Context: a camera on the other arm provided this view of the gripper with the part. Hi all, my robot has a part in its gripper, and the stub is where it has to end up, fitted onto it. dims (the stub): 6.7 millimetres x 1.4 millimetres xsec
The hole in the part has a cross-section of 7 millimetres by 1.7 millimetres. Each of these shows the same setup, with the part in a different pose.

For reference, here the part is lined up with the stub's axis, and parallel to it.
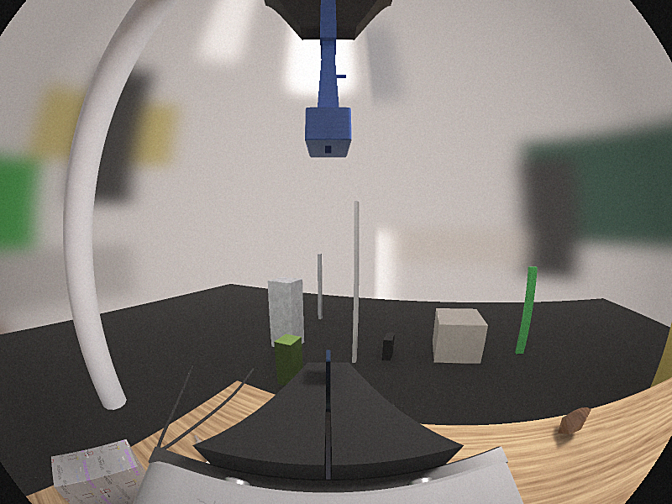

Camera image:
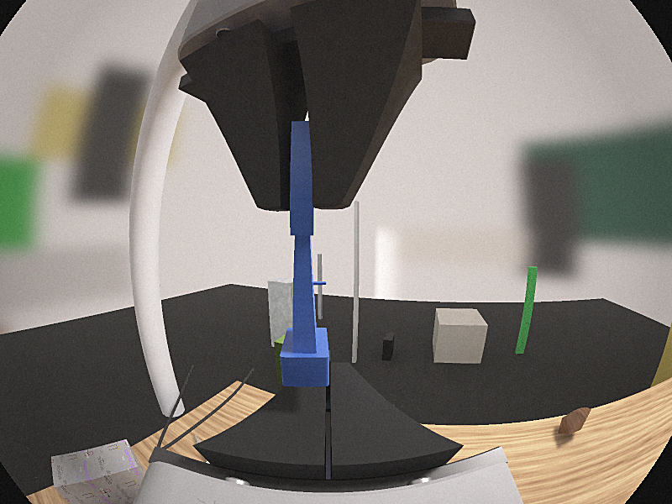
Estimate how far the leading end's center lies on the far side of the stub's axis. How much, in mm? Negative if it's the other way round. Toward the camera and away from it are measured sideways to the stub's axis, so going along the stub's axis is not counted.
-8
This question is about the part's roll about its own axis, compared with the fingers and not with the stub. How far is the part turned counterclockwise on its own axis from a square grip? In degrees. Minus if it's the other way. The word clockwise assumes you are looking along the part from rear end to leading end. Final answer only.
21.1
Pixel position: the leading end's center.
(306, 368)
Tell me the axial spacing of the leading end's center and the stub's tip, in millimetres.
0

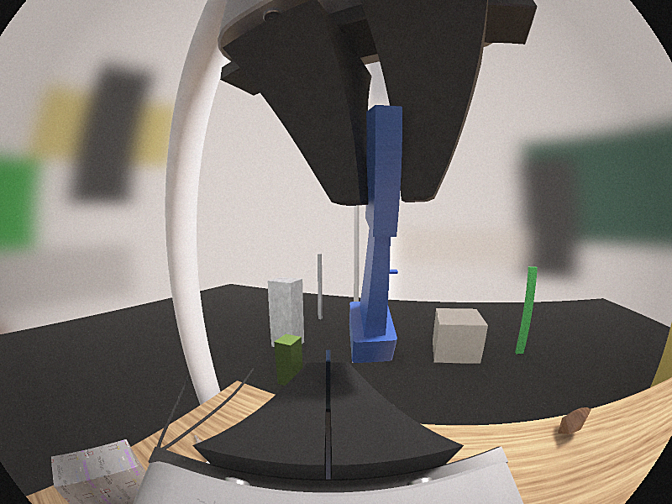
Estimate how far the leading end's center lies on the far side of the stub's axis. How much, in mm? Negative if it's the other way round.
2
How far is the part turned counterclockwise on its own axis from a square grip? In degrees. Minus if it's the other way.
23.3
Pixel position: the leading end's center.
(369, 341)
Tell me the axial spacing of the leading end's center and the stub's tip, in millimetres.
4

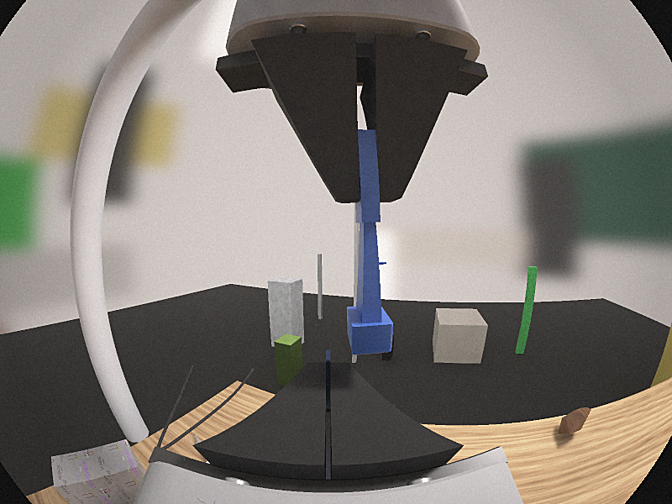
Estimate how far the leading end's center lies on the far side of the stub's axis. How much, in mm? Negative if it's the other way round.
4
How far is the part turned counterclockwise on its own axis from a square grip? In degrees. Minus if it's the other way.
1.0
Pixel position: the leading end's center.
(367, 341)
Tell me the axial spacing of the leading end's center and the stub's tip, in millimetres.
3

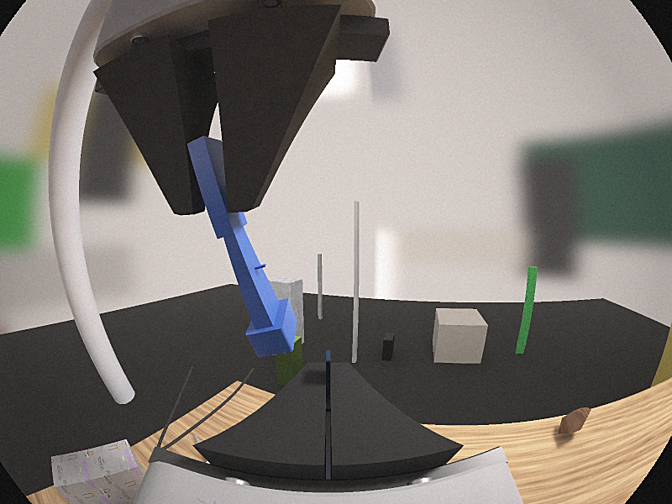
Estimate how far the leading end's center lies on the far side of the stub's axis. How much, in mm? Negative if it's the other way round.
6
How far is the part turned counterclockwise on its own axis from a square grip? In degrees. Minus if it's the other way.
1.7
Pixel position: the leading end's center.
(278, 337)
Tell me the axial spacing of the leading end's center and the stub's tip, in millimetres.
3
